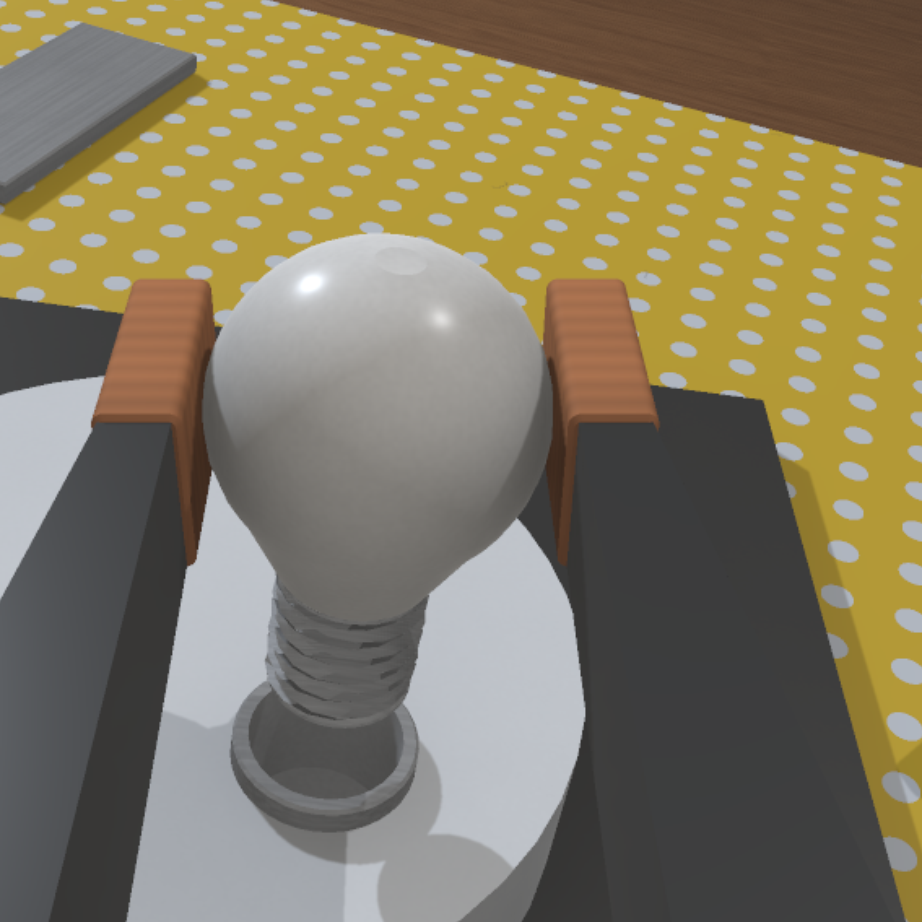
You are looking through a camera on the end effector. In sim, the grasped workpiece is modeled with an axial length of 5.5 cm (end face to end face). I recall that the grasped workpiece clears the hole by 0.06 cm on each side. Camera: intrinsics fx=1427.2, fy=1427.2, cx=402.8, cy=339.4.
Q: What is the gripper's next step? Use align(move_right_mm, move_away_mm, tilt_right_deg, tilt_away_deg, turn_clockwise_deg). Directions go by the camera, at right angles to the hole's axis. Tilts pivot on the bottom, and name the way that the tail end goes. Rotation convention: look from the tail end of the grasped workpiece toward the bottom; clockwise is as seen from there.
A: align(-0.3, -0.1, 0, 0, 0)
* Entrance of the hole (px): (326, 734)
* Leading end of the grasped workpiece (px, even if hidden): (338, 673)
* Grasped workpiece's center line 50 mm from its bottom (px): (394, 303)
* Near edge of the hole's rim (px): (317, 798)
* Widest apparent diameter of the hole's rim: 155 px
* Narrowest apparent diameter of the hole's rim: 122 px
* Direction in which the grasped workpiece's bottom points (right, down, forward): [-0.13, 0.82, 0.55]
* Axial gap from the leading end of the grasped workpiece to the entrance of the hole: 10.2 mm
